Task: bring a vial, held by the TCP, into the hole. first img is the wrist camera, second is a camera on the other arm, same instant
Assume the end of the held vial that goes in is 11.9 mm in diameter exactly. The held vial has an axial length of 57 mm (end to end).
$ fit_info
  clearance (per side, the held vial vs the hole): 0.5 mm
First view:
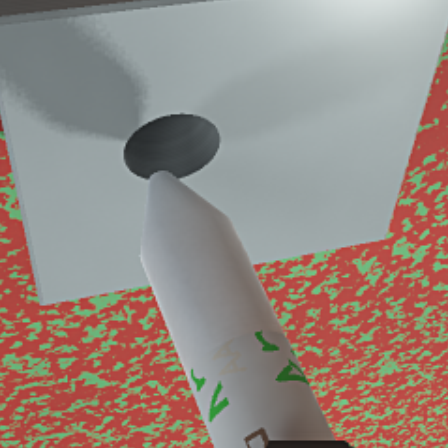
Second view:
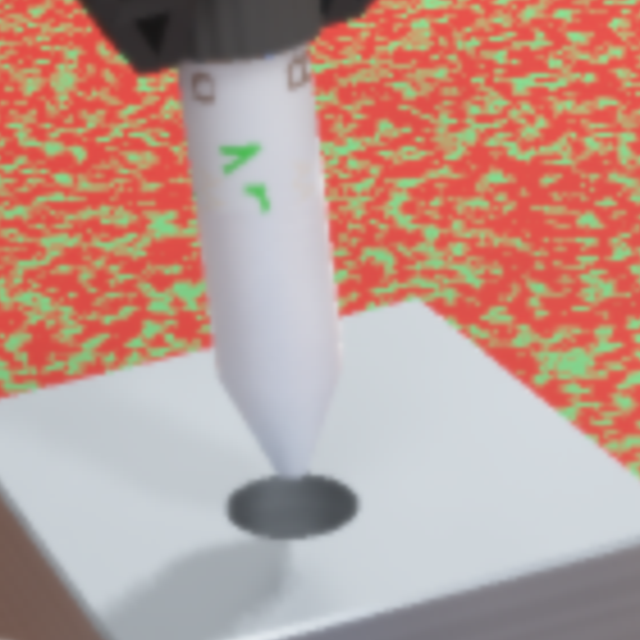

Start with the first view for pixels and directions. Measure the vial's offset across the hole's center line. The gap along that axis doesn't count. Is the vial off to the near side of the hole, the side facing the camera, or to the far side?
near

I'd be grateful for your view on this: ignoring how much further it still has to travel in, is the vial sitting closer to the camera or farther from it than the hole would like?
closer

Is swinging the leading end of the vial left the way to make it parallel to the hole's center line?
No
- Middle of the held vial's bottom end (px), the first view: [159, 178]
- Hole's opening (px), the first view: [172, 148]
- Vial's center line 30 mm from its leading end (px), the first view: [245, 376]
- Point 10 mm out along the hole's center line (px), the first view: [190, 207]
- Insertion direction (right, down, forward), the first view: [-0.30, -0.78, 0.54]
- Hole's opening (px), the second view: [292, 505]
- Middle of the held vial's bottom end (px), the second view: [292, 471]
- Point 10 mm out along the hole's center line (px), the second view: [285, 414]
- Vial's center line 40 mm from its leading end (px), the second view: [243, 69]
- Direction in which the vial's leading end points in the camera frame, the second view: [0.16, 0.94, 0.30]
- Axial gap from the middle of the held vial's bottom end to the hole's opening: 5.4 mm
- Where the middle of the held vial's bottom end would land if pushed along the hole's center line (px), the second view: [296, 521]
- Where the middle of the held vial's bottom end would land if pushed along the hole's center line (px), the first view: [150, 147]

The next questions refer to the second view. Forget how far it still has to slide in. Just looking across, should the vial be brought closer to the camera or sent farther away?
farther away

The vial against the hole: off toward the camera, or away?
toward the camera
